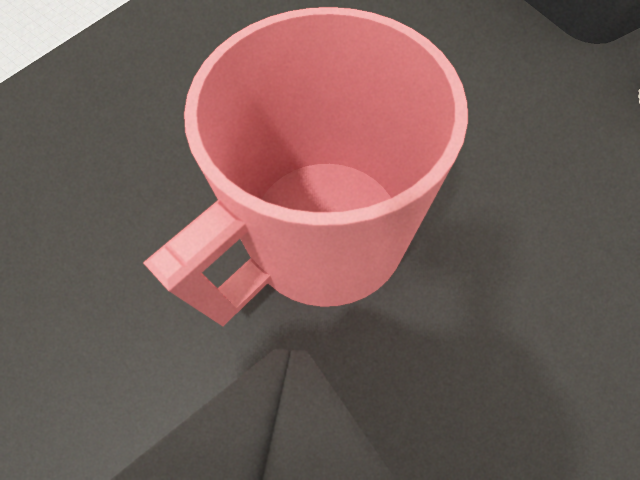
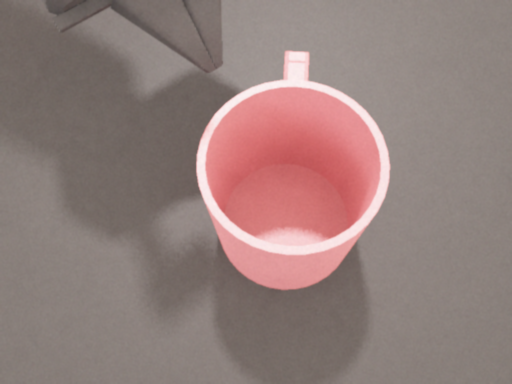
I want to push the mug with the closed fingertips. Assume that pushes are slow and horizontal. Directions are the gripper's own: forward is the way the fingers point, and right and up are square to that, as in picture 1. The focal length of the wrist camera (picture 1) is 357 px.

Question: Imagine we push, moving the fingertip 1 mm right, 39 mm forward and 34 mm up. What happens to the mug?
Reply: It slides along with almost no turn.

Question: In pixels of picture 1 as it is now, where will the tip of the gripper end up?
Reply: (309, 186)

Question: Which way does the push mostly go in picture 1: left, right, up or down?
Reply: up

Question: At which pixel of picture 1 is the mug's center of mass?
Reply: (316, 199)

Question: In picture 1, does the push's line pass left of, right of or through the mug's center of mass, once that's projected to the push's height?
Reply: Through it

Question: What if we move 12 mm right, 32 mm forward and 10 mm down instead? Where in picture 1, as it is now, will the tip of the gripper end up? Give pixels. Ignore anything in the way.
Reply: (336, 312)

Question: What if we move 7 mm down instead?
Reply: (291, 375)

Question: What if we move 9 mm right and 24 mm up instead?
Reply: (326, 279)

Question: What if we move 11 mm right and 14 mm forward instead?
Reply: (335, 322)

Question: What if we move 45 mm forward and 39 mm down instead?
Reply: (305, 350)

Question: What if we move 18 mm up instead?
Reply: (289, 298)

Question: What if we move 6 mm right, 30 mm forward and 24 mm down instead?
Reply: (319, 347)

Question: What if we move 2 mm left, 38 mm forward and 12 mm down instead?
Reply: (299, 305)
